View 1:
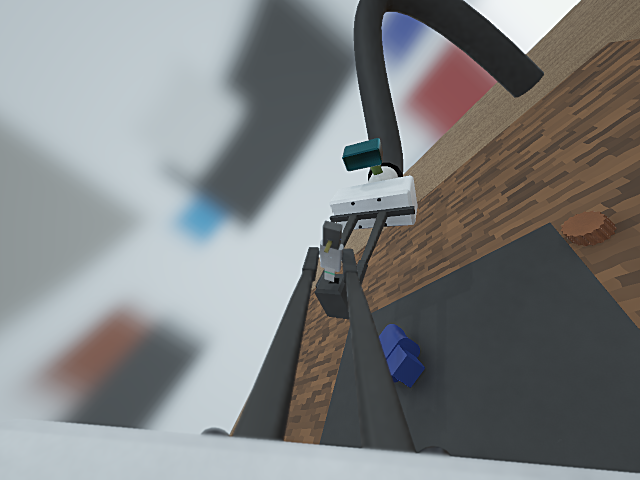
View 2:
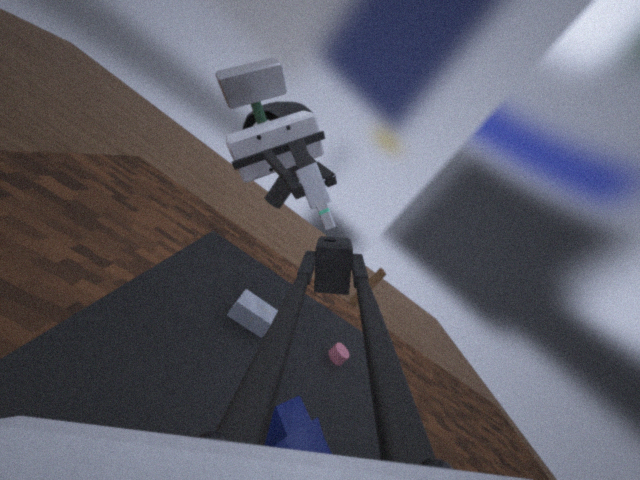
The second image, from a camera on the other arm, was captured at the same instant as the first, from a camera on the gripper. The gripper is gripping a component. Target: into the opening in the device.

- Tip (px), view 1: [330, 277]
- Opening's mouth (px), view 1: [334, 280]
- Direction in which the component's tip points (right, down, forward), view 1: [0.01, 0.61, 0.79]
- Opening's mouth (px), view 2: [329, 240]
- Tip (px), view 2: [330, 228]
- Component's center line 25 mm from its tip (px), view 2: [317, 195]
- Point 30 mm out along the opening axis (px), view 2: [332, 197]
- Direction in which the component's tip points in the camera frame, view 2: [0.37, 0.93, 0.06]
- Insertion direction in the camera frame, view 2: [-0.04, 0.96, 0.28]
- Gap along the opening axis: 7.6 mm
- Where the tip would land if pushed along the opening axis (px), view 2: [329, 238]
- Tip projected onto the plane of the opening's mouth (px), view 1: [333, 284]
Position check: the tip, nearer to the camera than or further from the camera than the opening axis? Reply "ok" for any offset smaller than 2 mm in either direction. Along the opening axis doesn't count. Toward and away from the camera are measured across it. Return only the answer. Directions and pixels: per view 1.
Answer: Nearer
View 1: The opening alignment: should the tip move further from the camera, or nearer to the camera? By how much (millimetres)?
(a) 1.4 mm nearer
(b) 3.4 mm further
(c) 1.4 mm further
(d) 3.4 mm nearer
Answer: b
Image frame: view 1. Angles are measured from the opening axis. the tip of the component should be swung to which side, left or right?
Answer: right
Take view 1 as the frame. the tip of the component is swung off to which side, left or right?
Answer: left
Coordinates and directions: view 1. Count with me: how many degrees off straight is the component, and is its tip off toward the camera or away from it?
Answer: 24 degrees, away from the camera.
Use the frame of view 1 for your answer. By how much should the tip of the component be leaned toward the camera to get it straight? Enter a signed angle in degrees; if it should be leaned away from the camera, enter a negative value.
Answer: 24°
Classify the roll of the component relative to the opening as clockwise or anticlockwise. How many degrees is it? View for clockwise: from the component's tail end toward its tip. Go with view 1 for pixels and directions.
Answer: Unclear from this view: somewhere between 26° clockwise and 6° anticlockwise. A closer look or another angle would help.
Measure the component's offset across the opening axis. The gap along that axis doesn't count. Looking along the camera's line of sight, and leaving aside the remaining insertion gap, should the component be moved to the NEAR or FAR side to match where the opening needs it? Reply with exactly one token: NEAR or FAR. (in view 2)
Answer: NEAR
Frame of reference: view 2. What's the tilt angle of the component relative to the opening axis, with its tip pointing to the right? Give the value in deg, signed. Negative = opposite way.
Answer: 25
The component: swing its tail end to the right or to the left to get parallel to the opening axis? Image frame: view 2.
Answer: Right
